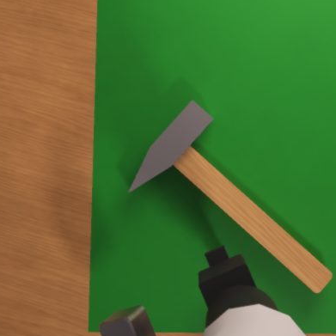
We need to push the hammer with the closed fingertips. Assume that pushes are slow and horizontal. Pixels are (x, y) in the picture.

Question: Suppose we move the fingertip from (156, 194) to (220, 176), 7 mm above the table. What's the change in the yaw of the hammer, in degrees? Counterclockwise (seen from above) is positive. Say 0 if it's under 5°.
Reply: 29
